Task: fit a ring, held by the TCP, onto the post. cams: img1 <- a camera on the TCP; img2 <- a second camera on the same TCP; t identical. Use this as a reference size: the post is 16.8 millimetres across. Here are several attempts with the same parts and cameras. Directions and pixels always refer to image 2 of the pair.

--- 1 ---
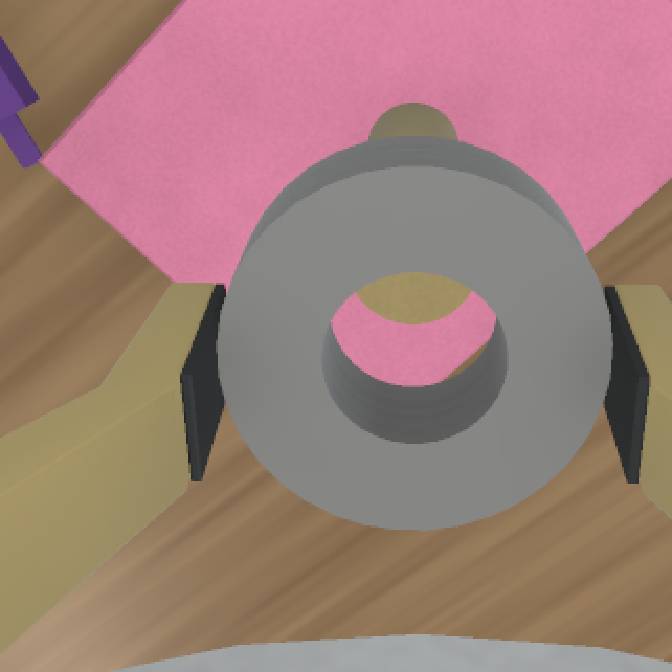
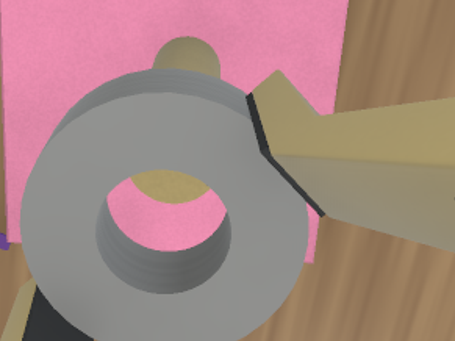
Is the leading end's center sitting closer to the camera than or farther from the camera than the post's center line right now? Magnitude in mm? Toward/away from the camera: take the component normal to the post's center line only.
0.1 mm closer
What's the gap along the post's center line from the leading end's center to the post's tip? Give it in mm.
17.5 mm

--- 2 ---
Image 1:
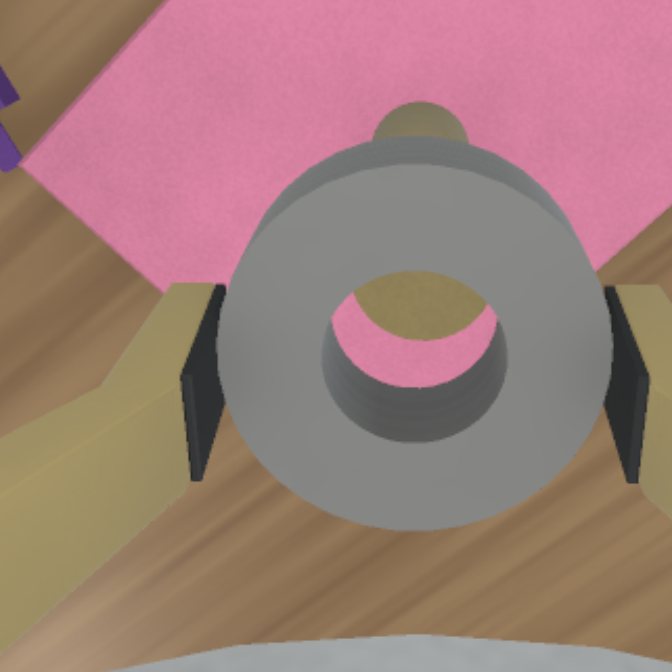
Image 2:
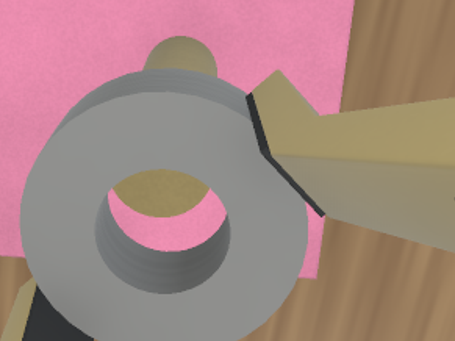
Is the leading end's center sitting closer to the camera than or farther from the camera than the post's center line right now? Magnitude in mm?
2.8 mm farther
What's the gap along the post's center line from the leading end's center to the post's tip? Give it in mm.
3.9 mm

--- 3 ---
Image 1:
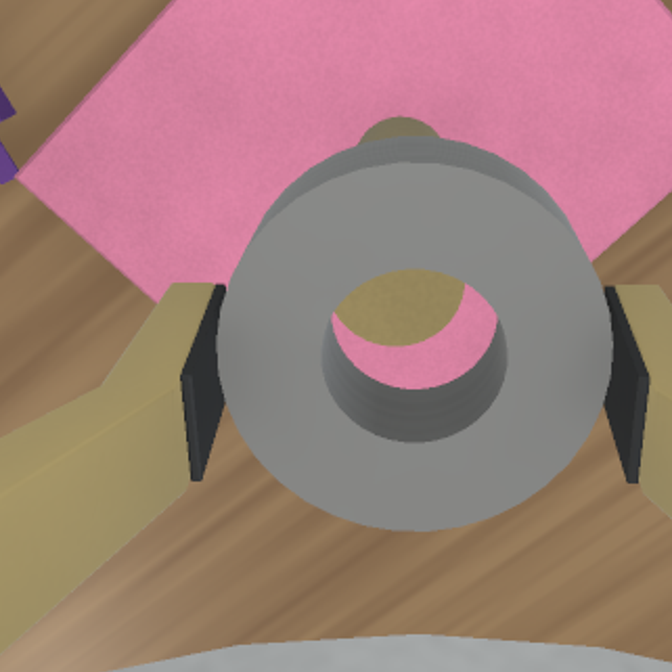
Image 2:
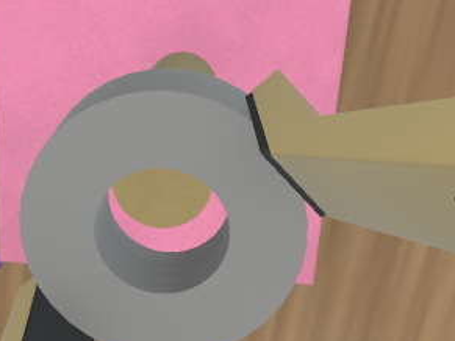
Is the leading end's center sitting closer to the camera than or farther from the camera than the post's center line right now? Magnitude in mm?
1.7 mm closer
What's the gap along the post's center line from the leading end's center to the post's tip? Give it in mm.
10.3 mm
